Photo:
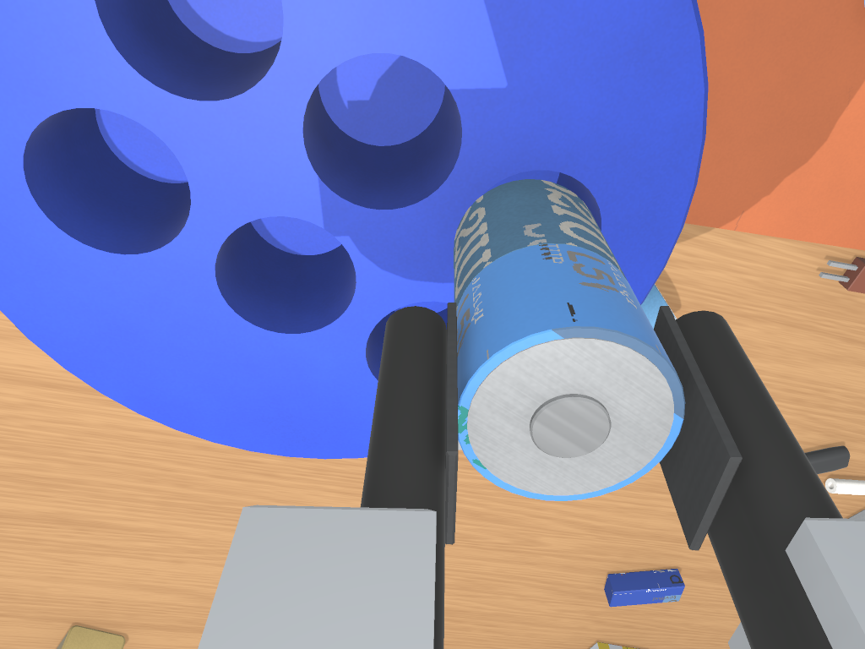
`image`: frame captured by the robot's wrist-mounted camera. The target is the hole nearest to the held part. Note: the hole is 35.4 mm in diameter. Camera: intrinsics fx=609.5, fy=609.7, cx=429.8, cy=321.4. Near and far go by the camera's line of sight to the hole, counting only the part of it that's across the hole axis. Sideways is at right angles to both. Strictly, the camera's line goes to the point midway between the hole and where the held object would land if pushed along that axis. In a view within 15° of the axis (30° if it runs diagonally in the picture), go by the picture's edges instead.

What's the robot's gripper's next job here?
Swing the held part's tail end 3 degrees right and 7 degrees farther from the camera, pivoting on its tip. Move the held part 2.5 mm right and 5.8 mm farther from the camera. Then guide it straight in.
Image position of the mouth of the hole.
[531, 236]
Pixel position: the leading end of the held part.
[525, 248]
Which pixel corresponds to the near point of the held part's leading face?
[499, 184]
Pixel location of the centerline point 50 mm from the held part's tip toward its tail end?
[557, 378]
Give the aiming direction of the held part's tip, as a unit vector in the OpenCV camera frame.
[0.03, -0.52, 0.85]
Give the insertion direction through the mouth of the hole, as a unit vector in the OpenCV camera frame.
[-0.07, -0.59, 0.80]
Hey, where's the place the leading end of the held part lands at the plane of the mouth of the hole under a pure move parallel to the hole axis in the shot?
[514, 222]
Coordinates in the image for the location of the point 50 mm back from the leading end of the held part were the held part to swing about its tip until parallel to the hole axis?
[584, 398]
